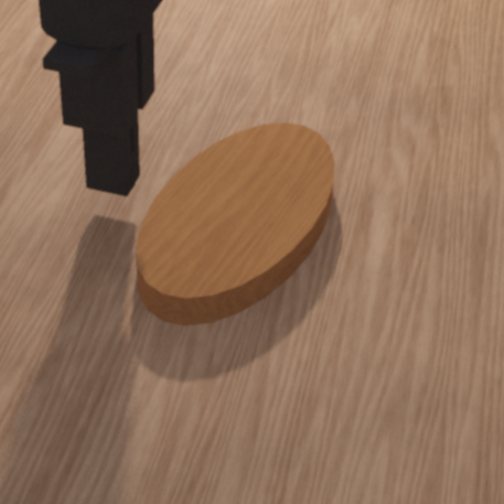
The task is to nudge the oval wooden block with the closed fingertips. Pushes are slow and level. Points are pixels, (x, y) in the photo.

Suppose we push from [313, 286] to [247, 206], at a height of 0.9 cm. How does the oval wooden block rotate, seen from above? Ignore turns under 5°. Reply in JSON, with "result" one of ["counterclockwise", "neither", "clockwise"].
{"result": "counterclockwise"}
